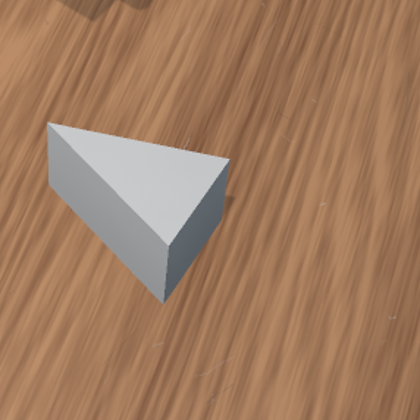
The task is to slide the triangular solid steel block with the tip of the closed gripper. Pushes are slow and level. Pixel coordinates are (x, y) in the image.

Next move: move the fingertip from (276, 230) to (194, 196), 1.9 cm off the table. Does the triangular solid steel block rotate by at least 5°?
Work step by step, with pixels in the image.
In the image, it goes mostly left.
The center of mass is at (145, 206).
The push's line passes above the center of mass.
Pushing left, above the center of mass, turns it counterclockwise.
Answer: Yes.
